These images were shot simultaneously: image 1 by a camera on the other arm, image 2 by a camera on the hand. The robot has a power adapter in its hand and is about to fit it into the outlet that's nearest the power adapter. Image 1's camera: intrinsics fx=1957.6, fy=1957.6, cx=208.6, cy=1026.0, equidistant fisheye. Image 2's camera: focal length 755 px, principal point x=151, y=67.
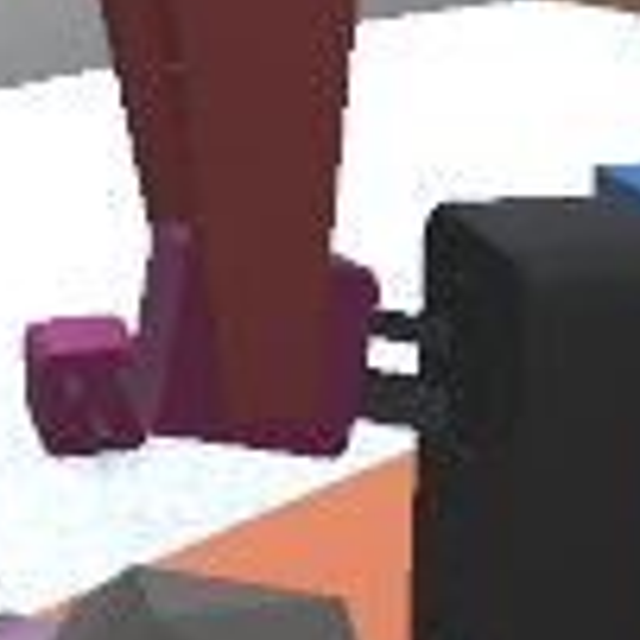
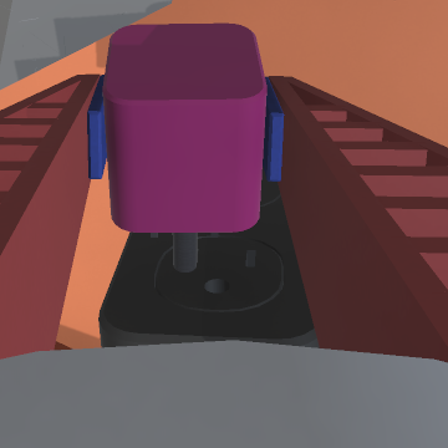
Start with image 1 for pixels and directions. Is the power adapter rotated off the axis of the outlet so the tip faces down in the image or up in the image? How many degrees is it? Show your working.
Tip at x=440, y=372
30 mm back along its center line: x=250, y=341
If it were straight, that would be at x=249, y=389
The difference has a component of 47.6 px up in the image
At about 6.69 px/mm, that's 47.6 / 6.69 = 7.1 mm
Its back end leans asin(7.1 / 30) = 14° that way, so its tip points down in the image
Answer: 14° down
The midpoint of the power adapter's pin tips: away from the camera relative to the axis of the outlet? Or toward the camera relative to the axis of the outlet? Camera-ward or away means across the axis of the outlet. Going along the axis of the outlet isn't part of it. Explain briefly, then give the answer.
Image 1: tip at x=440, y=372, outlet at x=464, y=365
Image 2: tip at x=184, y=245, outlet at x=219, y=270
Let g be the gap along the axis, d the offset away from image 1's camera, and s the offset downward in image 1
s ≈ 0.9 mm
In image 1 it looks 3.7 mm out along the axis: 0.93 g + 0.36 d = 3.7
In image 2 it looks -7.0 mm across the axis (right is positive): 0.97 d - 0.24 s = -7.0
Solving: g = 6.7 mm, d = -7.0 mm
Answer: toward
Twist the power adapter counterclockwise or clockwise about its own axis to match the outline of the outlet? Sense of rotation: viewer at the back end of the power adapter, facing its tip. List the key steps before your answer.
Across its tip, its midline runs from x=429, y=424 to x=452, y=321
Matched to the outlet, that would run from x=427, y=422 to x=454, y=322
So it's rolled about 8° counterclockwise
Answer: clockwise
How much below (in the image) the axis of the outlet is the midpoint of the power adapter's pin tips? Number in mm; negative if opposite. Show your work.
Tip at x=440, y=372, outlet at x=464, y=365
Gap along the axis ≈ 6.6 mm
Pushed straight in, it lands at x=481, y=370
Its miss has a component of 6.1 px down in the image
Scale that way ≈ 6.4 px/mm
Offset = 6.1 / 6.4 = 1.0 mm
Answer: 1.0
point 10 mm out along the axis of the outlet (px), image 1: x=404, y=369
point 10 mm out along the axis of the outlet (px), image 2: x=217, y=227
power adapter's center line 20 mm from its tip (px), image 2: x=184, y=168
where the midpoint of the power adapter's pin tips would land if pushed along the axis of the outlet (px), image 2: x=186, y=273
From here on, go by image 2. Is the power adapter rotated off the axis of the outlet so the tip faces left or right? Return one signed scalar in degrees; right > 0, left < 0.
-3
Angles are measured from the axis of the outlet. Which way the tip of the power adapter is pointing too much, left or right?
It points too much to the left.
